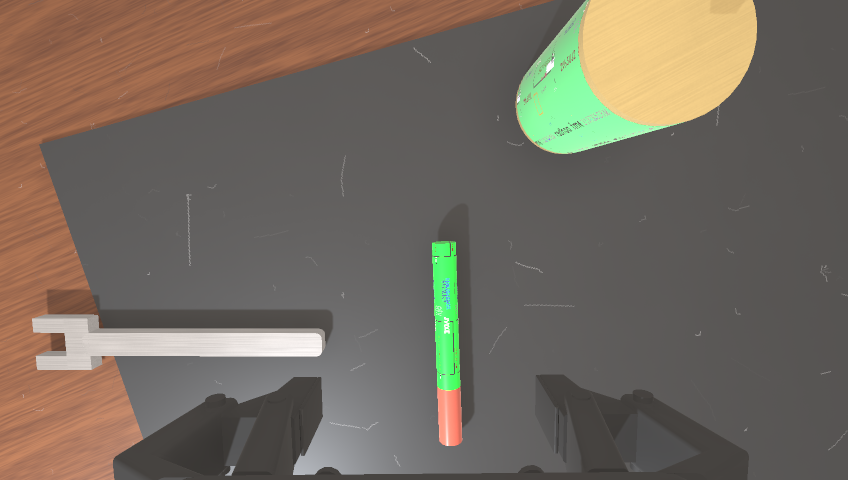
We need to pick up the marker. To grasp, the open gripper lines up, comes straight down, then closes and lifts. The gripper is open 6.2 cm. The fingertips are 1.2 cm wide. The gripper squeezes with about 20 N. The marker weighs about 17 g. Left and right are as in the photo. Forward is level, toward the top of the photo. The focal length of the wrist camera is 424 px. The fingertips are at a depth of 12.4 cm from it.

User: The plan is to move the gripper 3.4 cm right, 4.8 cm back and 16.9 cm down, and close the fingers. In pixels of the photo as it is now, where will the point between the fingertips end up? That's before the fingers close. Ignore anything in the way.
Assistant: [475, 347]

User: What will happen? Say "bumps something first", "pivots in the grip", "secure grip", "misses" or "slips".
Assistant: secure grip

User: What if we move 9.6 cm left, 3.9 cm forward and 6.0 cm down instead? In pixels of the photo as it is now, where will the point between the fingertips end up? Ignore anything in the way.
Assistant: [199, 241]

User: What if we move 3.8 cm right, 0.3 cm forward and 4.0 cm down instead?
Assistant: [526, 338]
